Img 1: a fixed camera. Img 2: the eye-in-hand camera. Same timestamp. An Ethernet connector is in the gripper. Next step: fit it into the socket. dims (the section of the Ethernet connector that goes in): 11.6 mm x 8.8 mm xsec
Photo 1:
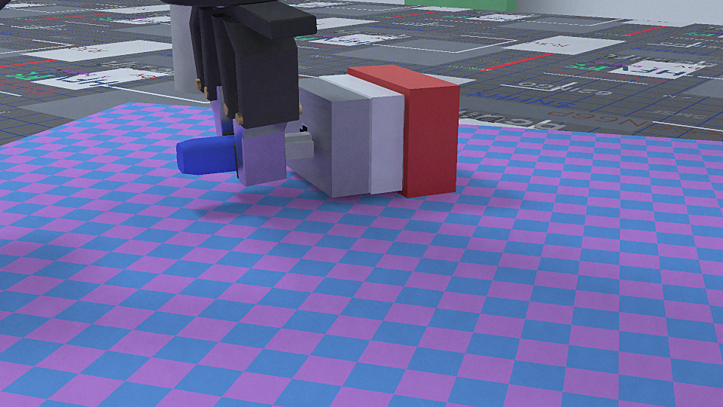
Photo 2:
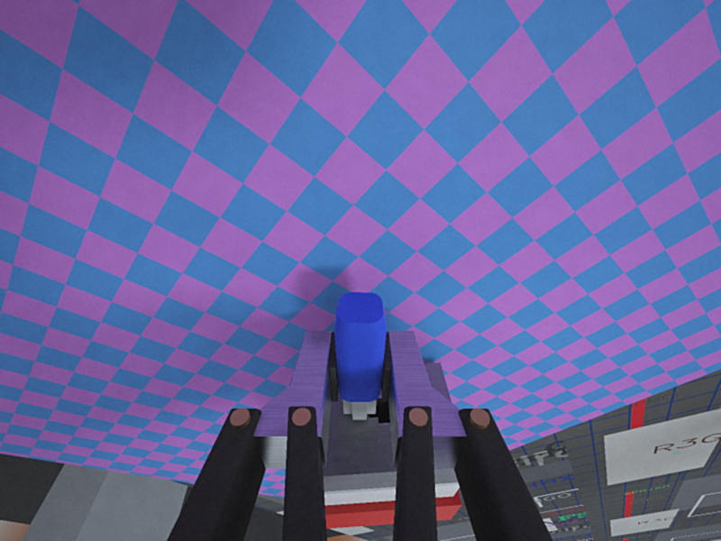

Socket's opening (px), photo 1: [304, 139]
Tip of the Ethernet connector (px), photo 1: [309, 145]
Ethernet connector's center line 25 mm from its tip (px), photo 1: [251, 151]
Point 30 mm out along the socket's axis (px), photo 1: [237, 145]
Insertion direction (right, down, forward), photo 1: [0.91, -0.12, 0.40]
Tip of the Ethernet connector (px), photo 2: [359, 405]
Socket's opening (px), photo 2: [384, 407]
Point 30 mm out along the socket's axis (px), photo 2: [389, 362]
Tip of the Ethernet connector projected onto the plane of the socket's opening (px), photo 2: [359, 407]
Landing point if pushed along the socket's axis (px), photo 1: [313, 145]

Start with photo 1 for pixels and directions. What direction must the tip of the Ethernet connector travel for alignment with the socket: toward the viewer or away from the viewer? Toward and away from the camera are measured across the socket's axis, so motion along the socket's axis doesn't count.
Away

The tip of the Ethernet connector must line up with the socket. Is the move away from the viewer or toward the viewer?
Away

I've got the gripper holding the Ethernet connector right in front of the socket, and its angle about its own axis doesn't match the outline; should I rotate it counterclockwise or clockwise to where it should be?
Rotate it 3° counterclockwise.

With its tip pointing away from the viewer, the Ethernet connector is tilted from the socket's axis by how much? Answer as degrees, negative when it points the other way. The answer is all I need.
0

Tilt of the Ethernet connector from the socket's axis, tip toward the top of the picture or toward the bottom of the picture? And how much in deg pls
0°

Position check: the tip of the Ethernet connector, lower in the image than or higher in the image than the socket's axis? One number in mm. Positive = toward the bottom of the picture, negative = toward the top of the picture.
+3

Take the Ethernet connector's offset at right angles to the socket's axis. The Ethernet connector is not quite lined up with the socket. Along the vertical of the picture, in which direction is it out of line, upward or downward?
Downward

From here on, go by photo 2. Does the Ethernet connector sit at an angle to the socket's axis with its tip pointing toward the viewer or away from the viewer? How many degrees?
0°
